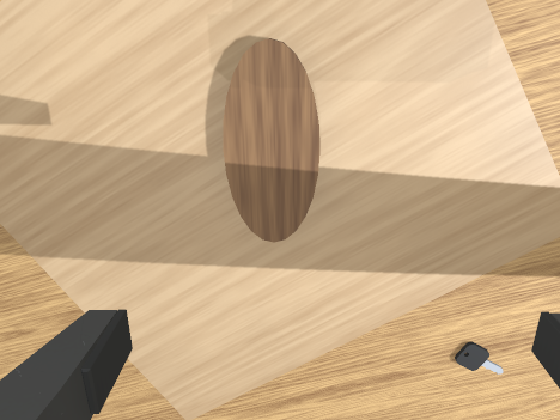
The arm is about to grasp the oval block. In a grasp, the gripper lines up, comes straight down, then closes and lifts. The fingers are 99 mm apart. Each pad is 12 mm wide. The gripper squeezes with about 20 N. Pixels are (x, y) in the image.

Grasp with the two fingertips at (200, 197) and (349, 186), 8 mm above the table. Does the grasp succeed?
Yes.
